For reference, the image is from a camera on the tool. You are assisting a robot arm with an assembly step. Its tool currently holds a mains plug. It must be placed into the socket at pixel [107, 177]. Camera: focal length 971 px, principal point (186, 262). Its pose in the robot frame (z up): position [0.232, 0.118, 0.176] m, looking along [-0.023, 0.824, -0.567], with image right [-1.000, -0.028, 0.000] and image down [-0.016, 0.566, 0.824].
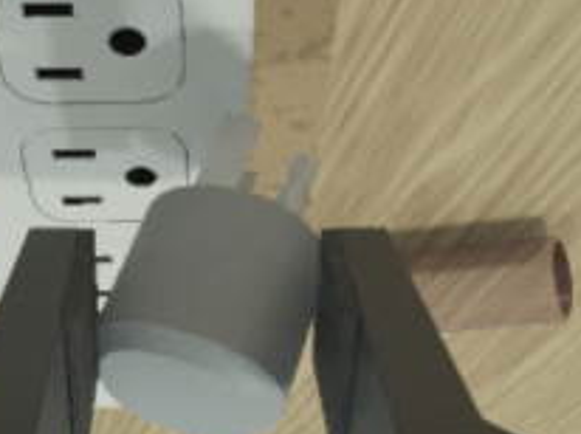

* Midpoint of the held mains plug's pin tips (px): (272, 152)
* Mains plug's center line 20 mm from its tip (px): (236, 247)
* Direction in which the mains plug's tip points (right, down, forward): [0.32, -0.79, 0.53]
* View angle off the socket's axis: 51°
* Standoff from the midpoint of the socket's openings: 4.3 mm
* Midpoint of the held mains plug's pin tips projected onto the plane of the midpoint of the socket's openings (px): (270, 132)
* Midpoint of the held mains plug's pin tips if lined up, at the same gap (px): (106, 196)

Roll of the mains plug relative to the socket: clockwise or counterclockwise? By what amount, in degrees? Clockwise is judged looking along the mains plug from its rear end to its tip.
1° clockwise

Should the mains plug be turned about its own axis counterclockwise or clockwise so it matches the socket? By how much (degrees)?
1° counterclockwise

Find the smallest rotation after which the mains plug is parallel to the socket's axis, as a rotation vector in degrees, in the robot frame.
[1, -19, 0]

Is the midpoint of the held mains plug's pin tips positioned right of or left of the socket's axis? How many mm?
27.9 mm right

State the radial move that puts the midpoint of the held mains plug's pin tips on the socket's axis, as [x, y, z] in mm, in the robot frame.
[27.5, 12.5, 0.0]

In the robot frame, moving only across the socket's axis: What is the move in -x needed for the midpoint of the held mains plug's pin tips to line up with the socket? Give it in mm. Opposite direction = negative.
-27.5

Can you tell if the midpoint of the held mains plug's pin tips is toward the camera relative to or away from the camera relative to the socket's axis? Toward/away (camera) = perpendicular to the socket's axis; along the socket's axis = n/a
Toward

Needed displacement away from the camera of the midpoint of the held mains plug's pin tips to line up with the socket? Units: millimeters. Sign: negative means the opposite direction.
+11.7
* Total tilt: 19°
